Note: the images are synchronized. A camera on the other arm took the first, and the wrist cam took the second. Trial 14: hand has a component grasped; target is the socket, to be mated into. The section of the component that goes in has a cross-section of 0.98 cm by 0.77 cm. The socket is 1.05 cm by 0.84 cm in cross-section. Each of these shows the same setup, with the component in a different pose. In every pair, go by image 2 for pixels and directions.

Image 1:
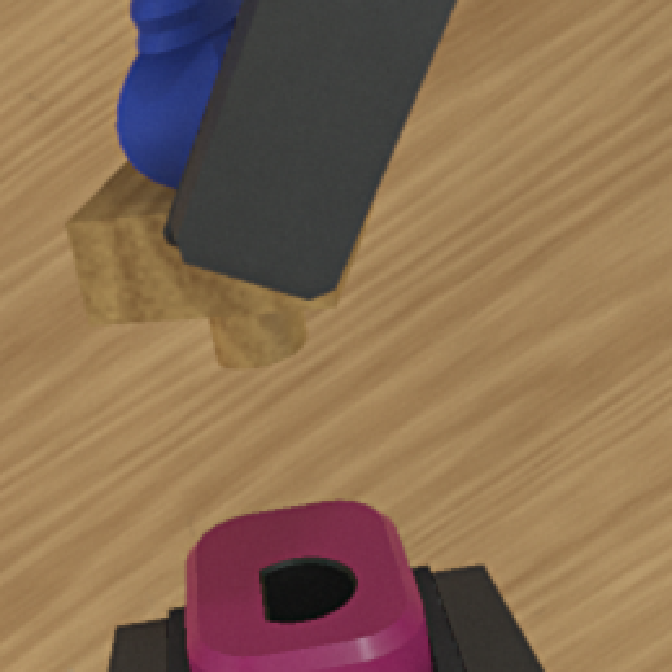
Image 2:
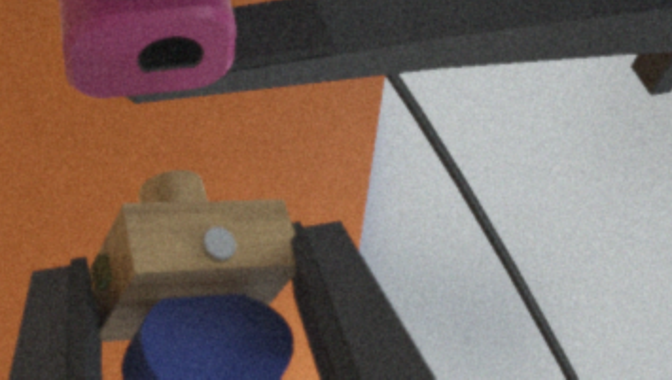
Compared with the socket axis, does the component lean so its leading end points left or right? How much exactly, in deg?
3° left
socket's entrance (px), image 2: (170, 57)
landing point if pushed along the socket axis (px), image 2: (149, 59)

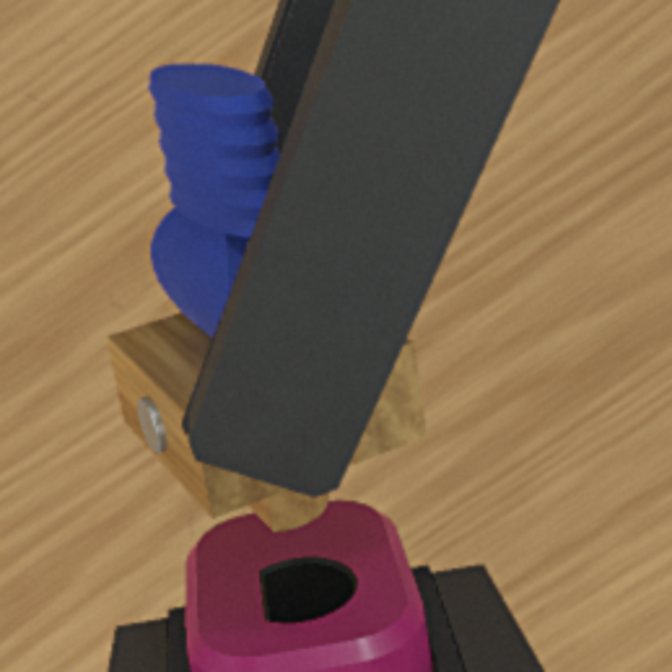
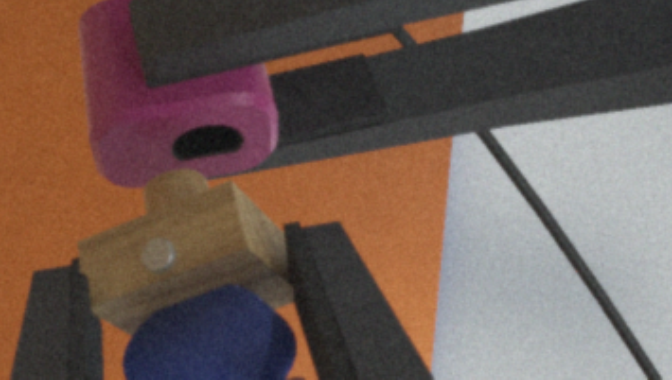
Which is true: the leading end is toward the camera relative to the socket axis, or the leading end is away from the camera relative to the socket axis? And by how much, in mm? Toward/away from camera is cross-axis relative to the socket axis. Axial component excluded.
0.2 mm away
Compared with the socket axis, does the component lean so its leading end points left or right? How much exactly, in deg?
3° left
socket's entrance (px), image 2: (207, 145)
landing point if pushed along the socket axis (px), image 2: (168, 152)

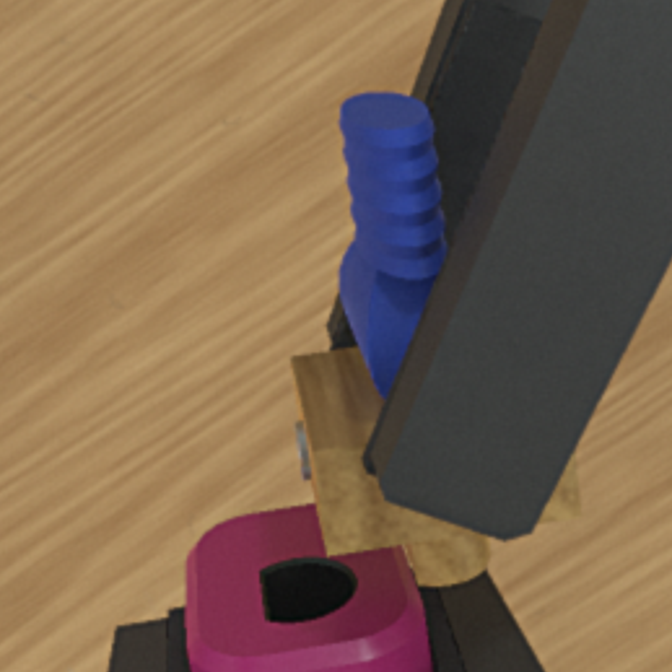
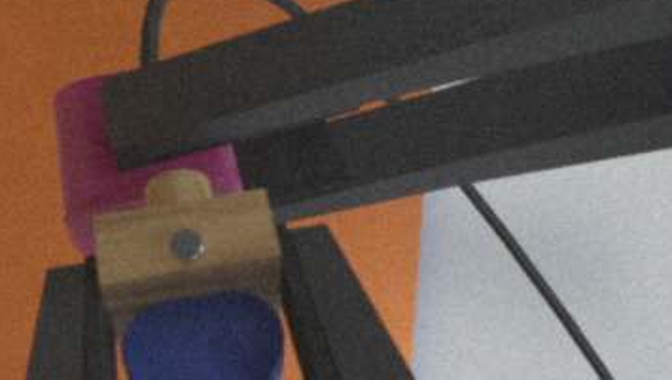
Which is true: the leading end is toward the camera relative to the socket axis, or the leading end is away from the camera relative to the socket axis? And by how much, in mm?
13.6 mm toward
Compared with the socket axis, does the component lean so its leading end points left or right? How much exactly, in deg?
2° right
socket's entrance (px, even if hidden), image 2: (177, 221)
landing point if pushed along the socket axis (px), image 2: (175, 180)

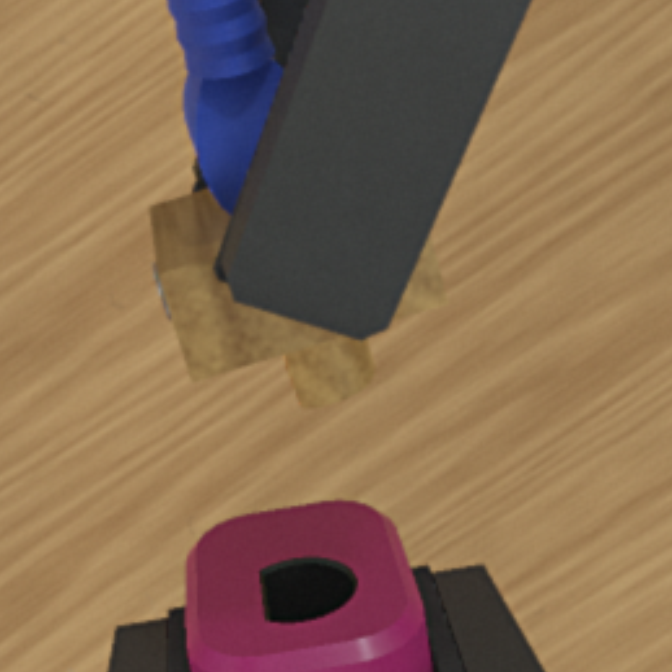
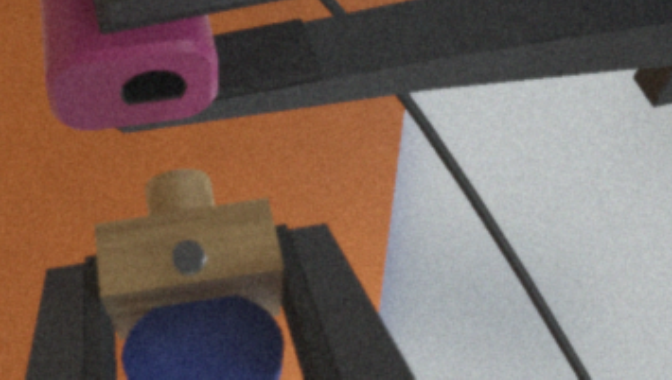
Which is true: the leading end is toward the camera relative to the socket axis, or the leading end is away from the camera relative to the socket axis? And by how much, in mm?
5.4 mm toward
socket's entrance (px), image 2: (153, 90)
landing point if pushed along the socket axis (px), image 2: (158, 70)

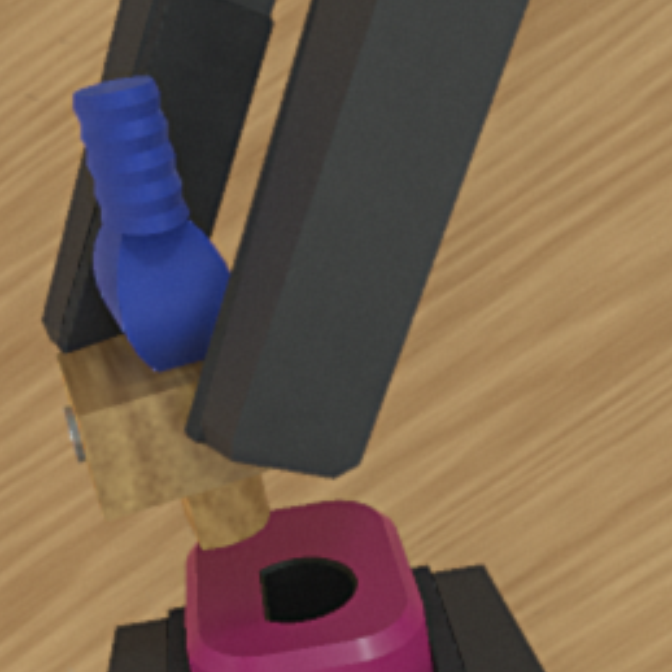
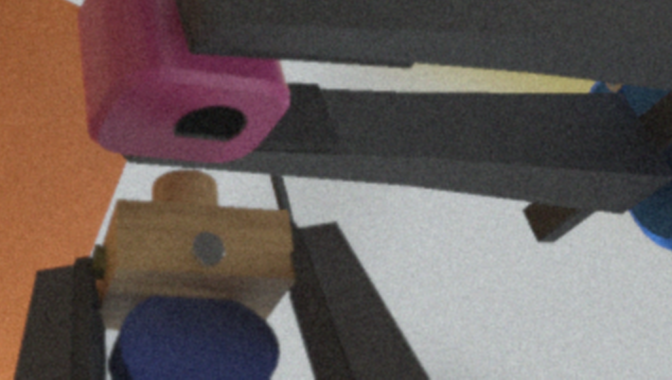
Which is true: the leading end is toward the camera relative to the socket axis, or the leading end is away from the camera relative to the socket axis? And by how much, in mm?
4.3 mm away
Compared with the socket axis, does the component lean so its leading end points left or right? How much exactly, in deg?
6° right
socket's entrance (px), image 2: (210, 126)
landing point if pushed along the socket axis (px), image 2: (178, 147)

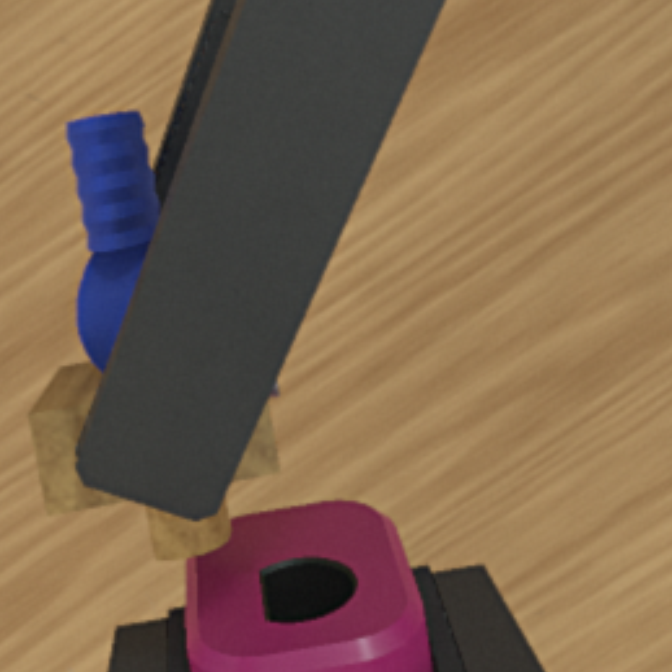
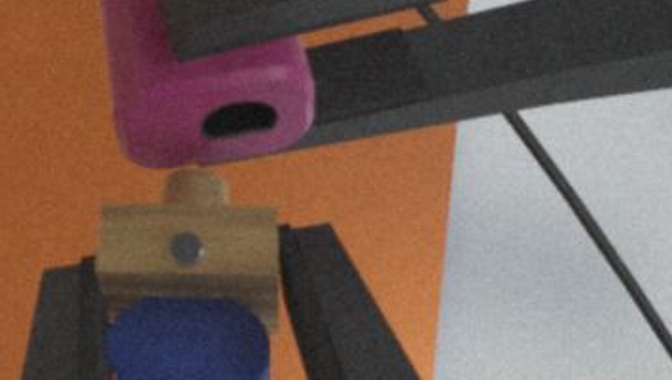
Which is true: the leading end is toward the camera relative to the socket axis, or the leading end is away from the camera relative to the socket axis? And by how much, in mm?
10.1 mm away
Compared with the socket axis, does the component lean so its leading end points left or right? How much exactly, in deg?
11° right
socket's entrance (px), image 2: (239, 123)
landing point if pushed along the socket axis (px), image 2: (192, 167)
